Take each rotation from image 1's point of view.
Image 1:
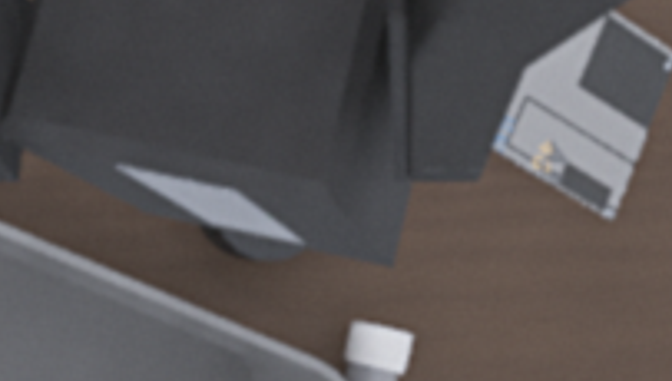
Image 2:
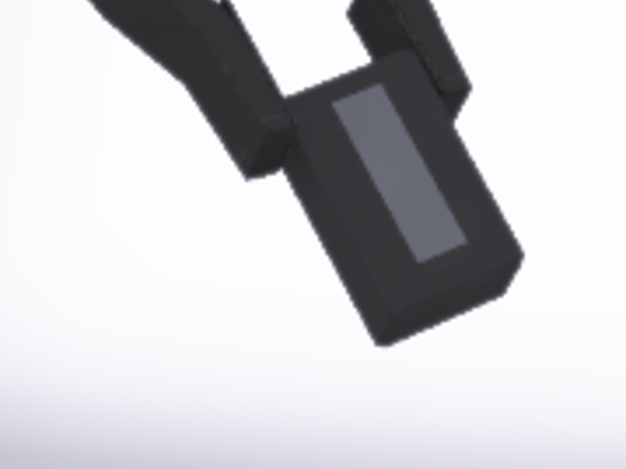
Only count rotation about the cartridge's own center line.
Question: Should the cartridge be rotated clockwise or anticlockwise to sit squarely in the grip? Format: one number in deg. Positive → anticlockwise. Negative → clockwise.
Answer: 13
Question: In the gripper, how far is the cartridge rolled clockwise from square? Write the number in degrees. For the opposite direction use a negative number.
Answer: 13
